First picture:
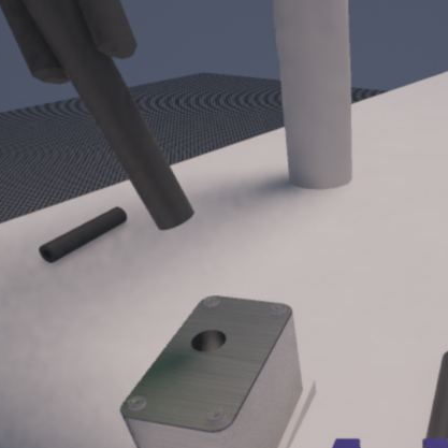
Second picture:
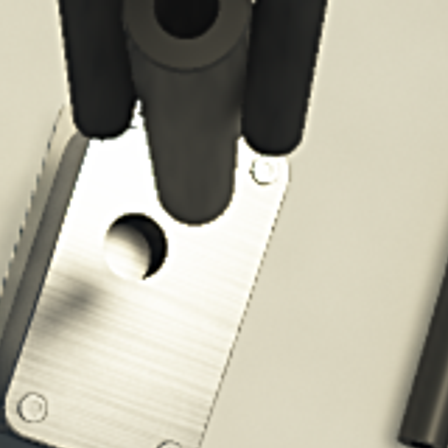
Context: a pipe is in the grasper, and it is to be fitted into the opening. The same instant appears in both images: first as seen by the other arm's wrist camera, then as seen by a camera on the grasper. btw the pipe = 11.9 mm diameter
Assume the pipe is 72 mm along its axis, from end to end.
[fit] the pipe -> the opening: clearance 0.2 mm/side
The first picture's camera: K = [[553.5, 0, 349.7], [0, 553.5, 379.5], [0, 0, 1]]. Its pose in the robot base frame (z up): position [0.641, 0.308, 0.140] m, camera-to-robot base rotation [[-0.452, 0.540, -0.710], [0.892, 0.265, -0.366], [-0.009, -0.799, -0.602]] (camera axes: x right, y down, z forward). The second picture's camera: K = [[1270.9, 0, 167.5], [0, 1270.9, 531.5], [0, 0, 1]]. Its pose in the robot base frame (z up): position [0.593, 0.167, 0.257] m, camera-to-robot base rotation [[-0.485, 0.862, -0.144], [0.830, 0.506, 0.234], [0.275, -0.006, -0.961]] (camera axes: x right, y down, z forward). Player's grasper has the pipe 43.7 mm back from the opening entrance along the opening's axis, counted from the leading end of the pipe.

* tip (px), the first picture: (176, 219)
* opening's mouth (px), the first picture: (208, 340)
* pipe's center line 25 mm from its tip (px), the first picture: (129, 137)
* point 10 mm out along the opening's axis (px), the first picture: (202, 317)
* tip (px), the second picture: (195, 186)
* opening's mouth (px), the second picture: (135, 246)
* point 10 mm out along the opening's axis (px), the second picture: (148, 239)
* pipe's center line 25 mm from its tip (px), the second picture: (192, 141)
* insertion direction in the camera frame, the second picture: [-0.24, -0.10, 0.97]
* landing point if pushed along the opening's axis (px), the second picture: (131, 226)
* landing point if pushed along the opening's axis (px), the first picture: (207, 334)
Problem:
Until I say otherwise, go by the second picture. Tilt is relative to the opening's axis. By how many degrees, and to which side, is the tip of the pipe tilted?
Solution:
16° to the right
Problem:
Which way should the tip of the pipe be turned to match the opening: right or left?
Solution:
Left
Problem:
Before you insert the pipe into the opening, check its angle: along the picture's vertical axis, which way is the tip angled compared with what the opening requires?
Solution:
Down
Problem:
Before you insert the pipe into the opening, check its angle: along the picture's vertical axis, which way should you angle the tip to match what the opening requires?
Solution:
Up
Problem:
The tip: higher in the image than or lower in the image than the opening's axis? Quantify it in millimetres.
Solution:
3.5 mm higher
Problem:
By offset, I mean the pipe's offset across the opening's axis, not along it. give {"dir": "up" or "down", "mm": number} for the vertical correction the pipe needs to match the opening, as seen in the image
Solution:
{"dir": "down", "mm": 3.5}
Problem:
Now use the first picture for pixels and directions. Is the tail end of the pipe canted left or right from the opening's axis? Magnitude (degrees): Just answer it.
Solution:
14° left
